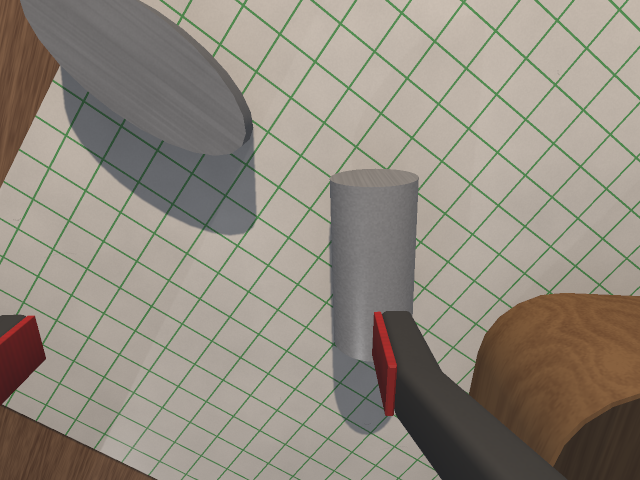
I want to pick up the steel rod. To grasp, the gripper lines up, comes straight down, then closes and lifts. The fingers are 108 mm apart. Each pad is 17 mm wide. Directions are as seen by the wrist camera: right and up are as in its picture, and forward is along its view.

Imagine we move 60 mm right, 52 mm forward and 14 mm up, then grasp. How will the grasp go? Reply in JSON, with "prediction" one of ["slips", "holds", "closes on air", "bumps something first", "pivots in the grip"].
{"prediction": "slips"}

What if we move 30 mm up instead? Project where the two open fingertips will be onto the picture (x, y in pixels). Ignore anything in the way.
(41, 243) and (372, 240)

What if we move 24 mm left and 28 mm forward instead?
(27, 320) and (303, 317)

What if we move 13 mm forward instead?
(64, 328) and (368, 325)
